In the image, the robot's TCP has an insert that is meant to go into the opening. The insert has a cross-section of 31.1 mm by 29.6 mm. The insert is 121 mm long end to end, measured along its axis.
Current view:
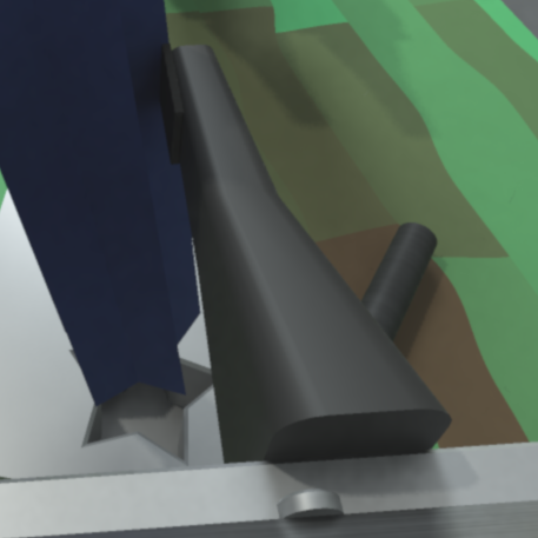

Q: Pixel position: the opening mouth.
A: [144, 387]

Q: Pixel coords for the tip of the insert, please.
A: [135, 345]

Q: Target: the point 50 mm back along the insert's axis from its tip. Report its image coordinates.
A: [101, 217]

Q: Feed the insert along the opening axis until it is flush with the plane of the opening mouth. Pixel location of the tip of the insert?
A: [132, 408]

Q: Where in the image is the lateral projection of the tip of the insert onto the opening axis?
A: [148, 322]

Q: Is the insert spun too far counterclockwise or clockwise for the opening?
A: Counterclockwise

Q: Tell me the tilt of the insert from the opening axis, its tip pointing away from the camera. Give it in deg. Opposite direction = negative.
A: 3

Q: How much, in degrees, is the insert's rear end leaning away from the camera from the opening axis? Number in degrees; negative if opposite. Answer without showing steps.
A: -3

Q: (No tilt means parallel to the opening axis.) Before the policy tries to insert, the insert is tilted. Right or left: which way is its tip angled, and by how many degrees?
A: Right, 8 degrees

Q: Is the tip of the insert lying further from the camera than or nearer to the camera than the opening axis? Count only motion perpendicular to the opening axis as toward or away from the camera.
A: nearer

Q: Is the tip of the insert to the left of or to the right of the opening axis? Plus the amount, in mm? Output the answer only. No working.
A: left, 2.7 mm

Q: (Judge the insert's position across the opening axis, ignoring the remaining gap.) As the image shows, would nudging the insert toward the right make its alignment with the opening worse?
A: No
